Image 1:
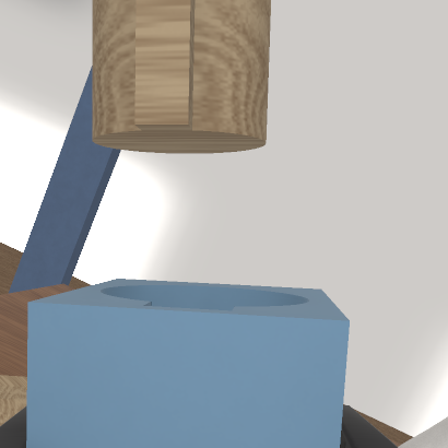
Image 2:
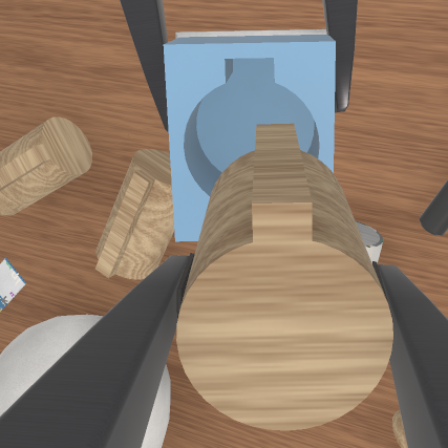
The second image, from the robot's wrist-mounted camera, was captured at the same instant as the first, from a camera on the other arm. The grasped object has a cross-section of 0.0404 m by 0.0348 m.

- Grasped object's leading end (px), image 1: (179, 143)
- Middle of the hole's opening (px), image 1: (204, 294)
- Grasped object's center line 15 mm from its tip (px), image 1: (180, 65)
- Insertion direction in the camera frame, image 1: [-0.04, 0.99, 0.14]
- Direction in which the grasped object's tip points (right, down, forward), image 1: [-0.02, 0.99, 0.14]
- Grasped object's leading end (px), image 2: (277, 214)
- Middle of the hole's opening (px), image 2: (251, 146)
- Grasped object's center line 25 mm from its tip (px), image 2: (279, 252)
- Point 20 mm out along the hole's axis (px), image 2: (247, 164)
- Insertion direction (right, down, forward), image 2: [0.04, -0.29, 0.95]
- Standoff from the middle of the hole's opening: 29.3 mm
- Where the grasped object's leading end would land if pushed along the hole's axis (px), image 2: (277, 181)
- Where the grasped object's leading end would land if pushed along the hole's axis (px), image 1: (173, 288)
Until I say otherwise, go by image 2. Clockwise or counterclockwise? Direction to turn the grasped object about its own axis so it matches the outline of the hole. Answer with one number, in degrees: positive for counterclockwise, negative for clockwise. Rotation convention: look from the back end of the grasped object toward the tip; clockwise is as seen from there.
-1
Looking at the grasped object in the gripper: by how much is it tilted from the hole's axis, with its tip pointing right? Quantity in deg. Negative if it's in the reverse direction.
-1
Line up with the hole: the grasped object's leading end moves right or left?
Left
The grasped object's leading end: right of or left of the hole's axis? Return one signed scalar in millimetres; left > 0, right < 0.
-7.8
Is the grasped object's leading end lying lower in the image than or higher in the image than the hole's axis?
Lower
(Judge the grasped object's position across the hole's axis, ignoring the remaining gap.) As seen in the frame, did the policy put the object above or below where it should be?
Below
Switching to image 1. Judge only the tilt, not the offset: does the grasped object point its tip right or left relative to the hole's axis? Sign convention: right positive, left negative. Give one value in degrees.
1
